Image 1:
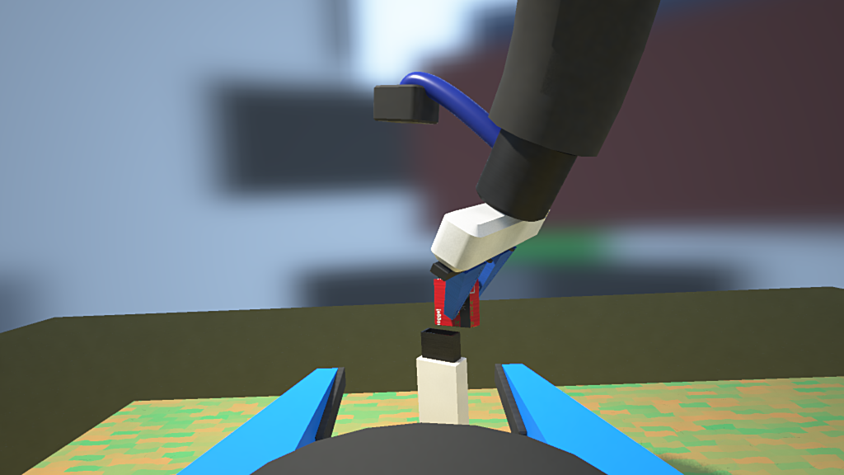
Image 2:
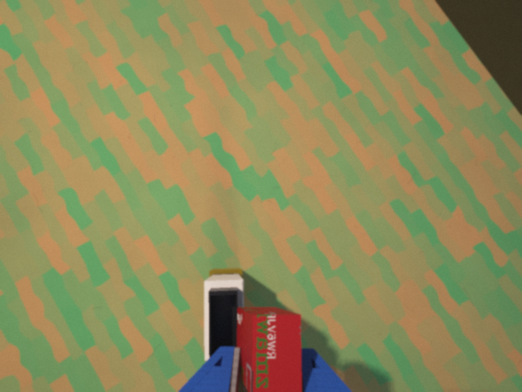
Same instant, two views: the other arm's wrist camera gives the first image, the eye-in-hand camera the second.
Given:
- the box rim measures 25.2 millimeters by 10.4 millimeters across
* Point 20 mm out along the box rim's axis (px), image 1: (439, 303)
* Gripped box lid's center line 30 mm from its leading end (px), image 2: (275, 368)
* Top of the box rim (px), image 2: (223, 327)
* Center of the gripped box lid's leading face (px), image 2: (255, 349)
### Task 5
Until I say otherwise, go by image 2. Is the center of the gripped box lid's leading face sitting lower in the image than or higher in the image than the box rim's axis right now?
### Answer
Lower
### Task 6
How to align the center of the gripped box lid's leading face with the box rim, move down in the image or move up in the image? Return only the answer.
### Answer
Up
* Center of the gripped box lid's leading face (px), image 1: (457, 325)
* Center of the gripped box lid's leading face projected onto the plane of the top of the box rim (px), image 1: (457, 328)
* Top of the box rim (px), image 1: (440, 331)
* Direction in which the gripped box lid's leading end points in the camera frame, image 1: [0.02, 1.00, -0.04]
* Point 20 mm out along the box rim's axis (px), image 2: (222, 338)
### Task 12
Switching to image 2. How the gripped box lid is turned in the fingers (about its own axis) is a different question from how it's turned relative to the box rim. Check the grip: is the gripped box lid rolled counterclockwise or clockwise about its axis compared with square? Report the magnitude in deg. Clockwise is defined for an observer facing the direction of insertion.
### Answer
Counterclockwise, 0.5 deg
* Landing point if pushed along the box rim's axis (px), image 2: (255, 347)
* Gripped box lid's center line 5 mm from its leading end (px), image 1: (457, 317)
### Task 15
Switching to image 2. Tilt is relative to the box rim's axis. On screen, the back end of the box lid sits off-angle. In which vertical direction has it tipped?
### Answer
Up
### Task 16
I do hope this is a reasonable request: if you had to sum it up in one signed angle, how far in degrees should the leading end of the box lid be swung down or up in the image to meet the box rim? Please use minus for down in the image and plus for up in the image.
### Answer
+2.5°
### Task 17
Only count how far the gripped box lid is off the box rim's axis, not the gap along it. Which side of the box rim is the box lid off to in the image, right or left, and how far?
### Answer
Right, 11.3 mm
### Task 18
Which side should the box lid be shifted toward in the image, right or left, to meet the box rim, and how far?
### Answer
Left, 11.3 mm
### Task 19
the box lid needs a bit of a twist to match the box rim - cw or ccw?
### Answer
ccw
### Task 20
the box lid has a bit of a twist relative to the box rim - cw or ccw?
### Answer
cw
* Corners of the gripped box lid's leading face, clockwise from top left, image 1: (435, 324), (445, 322), (479, 325), (470, 328)
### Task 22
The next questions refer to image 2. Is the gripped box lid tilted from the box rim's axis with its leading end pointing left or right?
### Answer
Left
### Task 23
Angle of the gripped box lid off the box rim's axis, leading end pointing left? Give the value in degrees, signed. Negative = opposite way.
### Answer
+6.2
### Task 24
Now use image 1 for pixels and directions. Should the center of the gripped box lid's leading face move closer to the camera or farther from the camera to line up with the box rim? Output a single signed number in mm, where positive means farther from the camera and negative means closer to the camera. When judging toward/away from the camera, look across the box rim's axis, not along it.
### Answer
-6.0
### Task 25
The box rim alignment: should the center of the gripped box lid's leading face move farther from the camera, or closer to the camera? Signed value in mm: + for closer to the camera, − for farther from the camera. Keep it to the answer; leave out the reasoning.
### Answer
+6.0
